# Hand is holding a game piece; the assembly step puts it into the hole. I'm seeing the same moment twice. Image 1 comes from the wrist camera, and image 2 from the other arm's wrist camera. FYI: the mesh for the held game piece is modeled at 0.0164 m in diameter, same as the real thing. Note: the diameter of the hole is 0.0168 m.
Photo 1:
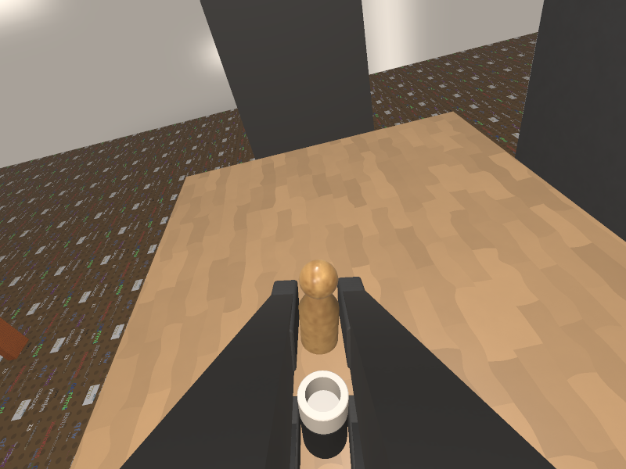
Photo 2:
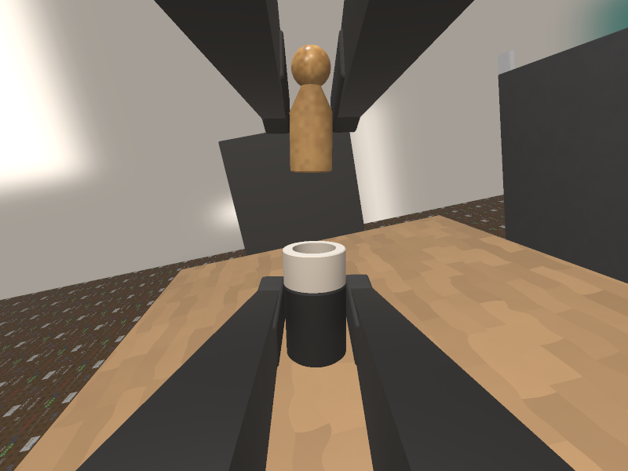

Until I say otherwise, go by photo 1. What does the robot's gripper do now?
Move the game piece 10.1 mm towards the camera. Then push it straight in.
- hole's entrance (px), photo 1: (322, 393)
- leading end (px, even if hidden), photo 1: (319, 338)
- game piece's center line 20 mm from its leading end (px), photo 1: (319, 309)
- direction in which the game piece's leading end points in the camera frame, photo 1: [0.02, 0.78, 0.63]
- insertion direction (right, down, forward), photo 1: [0.04, 0.80, 0.60]
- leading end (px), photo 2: (311, 171)
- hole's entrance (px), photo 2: (314, 247)
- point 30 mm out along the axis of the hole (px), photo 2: (312, 167)
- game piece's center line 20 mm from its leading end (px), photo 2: (311, 117)
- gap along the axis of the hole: 28.5 mm
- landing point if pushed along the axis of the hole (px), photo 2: (312, 241)
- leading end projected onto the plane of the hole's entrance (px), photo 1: (321, 373)

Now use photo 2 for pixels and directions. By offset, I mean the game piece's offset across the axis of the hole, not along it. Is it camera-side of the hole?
No.

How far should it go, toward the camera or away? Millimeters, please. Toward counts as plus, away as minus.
+10.1 mm
